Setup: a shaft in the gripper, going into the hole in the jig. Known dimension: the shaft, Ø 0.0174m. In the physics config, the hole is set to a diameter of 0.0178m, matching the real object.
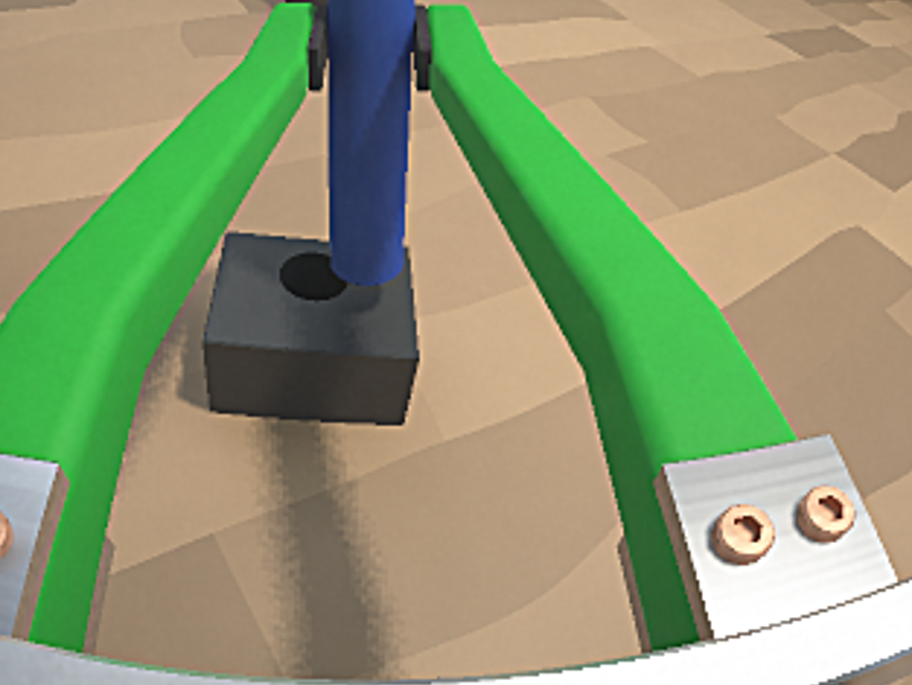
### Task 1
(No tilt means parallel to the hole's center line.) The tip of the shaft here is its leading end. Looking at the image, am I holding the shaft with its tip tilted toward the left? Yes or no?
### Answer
No
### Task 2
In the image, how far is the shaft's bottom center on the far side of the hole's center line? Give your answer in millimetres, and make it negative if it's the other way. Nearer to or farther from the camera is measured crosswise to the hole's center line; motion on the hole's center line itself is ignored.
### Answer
-5.2
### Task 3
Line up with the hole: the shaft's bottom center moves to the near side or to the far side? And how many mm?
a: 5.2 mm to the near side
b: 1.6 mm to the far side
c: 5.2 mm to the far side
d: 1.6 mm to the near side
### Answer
c
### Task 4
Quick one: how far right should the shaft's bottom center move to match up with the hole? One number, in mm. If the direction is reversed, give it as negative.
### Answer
-12.7
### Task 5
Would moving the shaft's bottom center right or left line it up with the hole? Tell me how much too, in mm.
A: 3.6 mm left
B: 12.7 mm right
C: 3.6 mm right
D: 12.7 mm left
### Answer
D
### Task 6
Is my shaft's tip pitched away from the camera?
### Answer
No.
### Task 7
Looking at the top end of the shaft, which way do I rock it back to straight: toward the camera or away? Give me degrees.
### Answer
Toward the camera, 5°
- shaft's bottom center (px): [366, 268]
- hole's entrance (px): [314, 275]
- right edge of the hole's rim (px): [348, 280]
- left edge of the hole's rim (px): [279, 271]
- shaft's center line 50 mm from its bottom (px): [369, 74]
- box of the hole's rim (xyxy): [279, 252, 348, 301]
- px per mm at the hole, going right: 3.9
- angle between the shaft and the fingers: 95°
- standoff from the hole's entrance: 9.5 mm
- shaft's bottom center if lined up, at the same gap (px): [316, 248]
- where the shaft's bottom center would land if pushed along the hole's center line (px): [362, 296]
